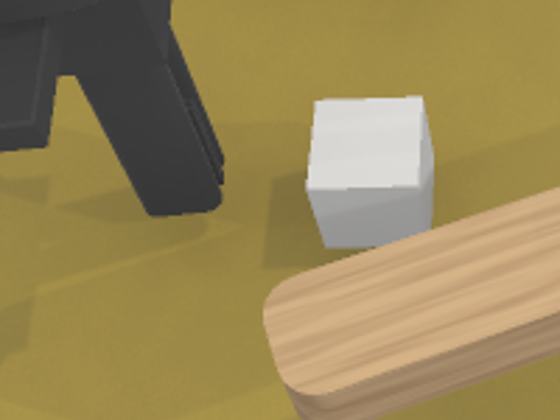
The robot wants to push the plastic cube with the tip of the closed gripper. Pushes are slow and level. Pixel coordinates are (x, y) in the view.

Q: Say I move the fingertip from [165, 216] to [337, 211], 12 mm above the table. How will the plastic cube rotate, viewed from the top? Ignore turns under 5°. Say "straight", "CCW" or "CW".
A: CCW

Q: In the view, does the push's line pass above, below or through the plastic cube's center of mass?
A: Below it

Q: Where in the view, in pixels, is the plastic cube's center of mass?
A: [373, 173]

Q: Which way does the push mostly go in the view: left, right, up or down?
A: right
